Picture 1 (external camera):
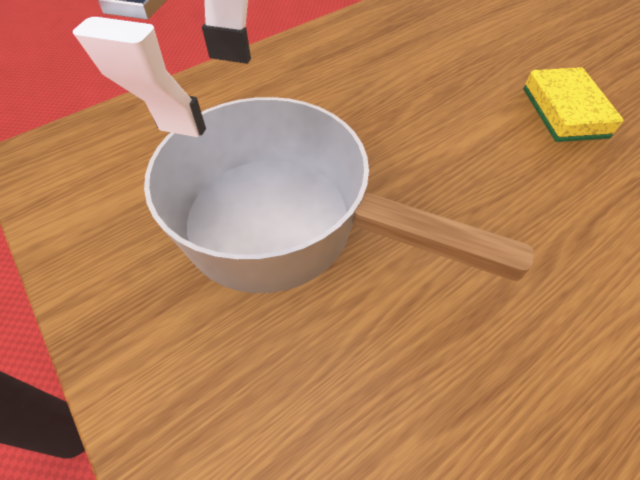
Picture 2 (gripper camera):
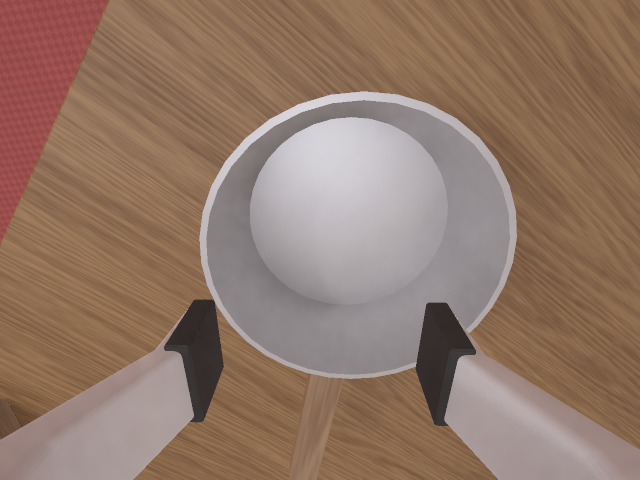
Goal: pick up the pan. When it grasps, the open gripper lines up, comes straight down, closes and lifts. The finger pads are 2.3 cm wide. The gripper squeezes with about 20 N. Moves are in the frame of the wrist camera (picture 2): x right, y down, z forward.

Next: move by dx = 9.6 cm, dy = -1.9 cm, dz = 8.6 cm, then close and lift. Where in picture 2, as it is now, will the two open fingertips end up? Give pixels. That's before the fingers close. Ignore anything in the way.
(433, 257) and (541, 258)

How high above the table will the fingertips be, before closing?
5.4 cm

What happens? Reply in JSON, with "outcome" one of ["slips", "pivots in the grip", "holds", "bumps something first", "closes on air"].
{"outcome": "pivots in the grip"}
